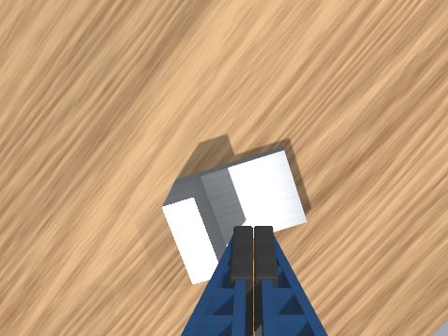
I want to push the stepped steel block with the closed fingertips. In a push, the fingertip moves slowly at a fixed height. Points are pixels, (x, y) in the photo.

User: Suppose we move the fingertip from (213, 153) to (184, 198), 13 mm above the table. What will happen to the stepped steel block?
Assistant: It slides, and turns counterclockwise by about 35° (seen from above).
